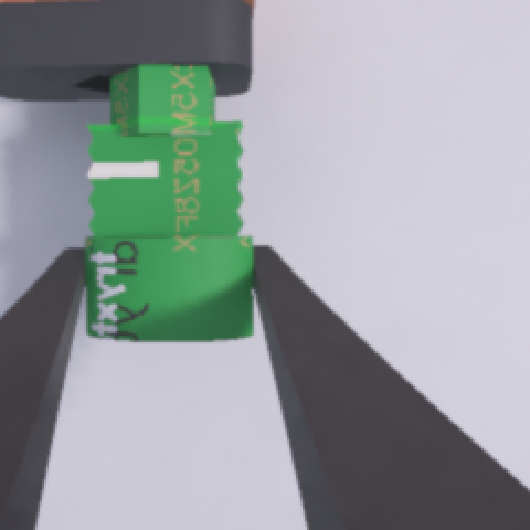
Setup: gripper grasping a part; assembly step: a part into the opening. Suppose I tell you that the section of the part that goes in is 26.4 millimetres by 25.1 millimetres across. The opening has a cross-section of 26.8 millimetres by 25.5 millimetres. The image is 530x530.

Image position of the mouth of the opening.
(122, 85)

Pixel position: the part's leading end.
(166, 74)

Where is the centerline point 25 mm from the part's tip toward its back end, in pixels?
(167, 178)

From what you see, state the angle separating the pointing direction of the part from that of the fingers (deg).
70

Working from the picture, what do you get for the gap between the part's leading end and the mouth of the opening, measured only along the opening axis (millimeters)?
0.2

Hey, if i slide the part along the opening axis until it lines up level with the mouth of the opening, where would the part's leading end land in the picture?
(166, 74)
